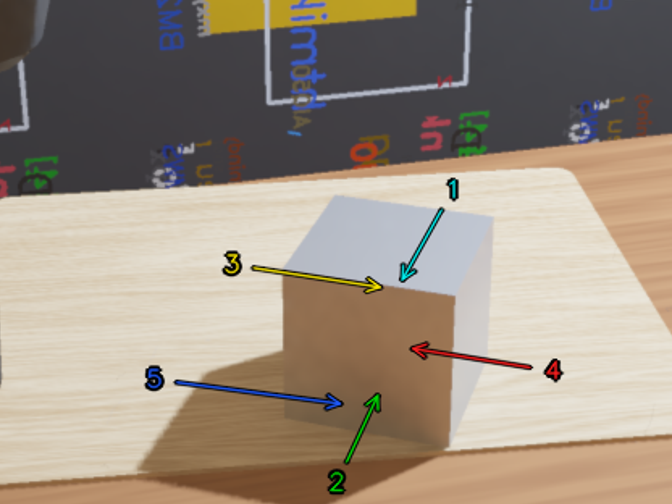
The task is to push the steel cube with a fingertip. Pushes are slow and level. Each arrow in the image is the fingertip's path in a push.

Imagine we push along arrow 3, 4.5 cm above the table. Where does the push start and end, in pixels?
From [253, 267] to [379, 287]

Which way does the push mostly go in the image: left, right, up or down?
right

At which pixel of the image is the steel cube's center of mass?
[390, 316]

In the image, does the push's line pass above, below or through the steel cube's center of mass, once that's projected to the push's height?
Below it

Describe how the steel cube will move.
It slides, and turns counterclockwise by about 25° (seen from above).
